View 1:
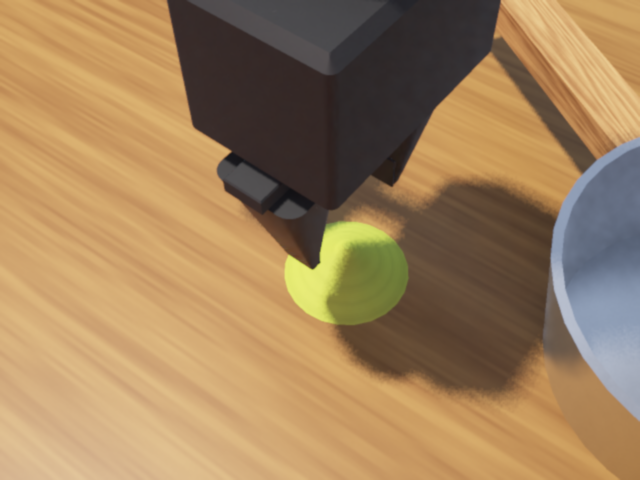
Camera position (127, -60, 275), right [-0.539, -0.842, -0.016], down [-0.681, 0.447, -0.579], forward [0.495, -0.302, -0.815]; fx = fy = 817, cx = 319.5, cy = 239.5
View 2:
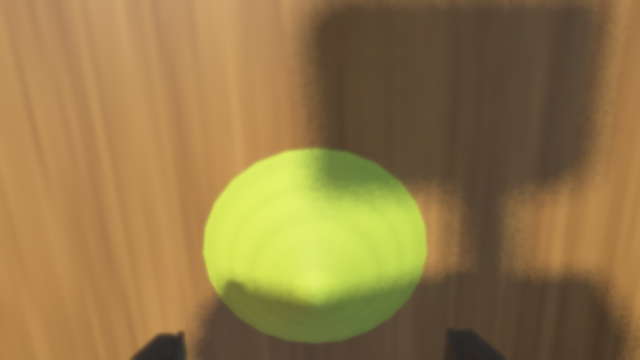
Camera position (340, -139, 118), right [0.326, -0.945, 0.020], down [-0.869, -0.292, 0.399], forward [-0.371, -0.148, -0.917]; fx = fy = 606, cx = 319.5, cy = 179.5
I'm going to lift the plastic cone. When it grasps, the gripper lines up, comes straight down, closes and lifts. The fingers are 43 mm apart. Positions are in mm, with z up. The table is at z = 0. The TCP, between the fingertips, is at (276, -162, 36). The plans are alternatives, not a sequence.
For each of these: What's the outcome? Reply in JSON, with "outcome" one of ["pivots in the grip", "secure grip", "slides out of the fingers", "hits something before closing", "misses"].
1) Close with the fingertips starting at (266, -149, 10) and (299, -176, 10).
{"outcome": "slides out of the fingers"}
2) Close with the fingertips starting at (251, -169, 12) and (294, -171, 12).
{"outcome": "slides out of the fingers"}
